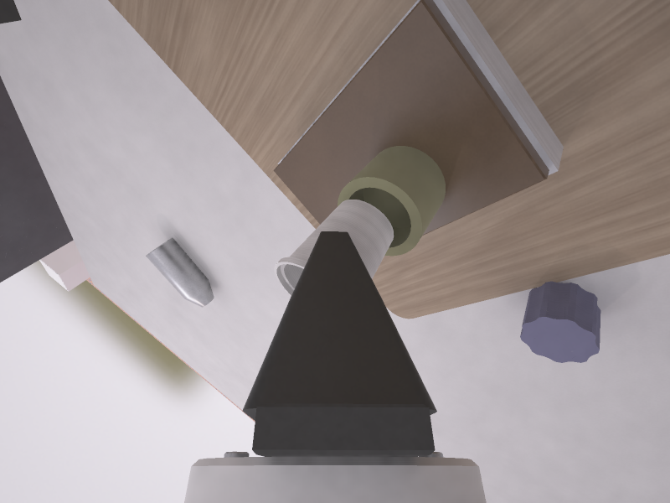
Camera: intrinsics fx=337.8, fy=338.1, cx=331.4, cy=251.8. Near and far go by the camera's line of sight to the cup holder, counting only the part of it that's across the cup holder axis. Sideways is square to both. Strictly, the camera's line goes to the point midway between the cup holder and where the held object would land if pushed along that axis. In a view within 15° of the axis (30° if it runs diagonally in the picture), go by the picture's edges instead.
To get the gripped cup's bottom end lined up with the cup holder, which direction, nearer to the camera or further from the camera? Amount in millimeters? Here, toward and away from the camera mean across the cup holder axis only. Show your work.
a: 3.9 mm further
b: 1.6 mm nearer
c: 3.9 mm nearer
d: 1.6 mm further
Leading end at (364, 224), cup holder at (377, 219)
Gap along the axis ≈ 2.3 mm
Pushed straight in, it lands at (367, 221)
Its miss has a component of 7.8 px further from the camera
Scale that way ≈ 2.0 px/mm
Offset = 7.8 / 2.0 = 3.9 mm
Final answer: c
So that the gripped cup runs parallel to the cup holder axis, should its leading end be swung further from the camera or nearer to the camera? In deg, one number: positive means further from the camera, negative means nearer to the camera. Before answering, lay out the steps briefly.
If it were straight, the gripped cup would be seen about 45° from end-on
It's seen about 55° from end-on
Its rear end leans 55 - 45 = 10° further from the camera, so its leading end points nearer to the camera
Final answer: 10
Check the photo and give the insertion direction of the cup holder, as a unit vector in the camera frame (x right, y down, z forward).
[0.51, -0.60, 0.62]
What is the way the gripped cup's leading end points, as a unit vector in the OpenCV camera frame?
[0.53, -0.70, 0.47]
